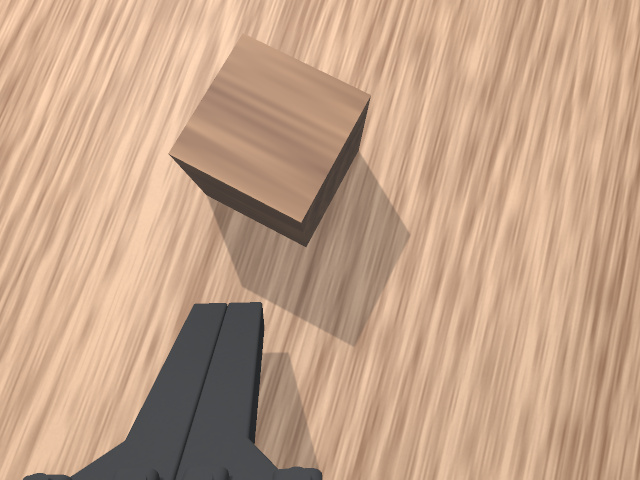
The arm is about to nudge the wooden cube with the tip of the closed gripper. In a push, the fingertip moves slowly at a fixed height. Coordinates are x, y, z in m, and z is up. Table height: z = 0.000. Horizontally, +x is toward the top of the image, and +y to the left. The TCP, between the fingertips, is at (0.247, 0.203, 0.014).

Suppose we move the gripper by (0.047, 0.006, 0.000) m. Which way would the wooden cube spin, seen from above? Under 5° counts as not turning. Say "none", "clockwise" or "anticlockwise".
clockwise
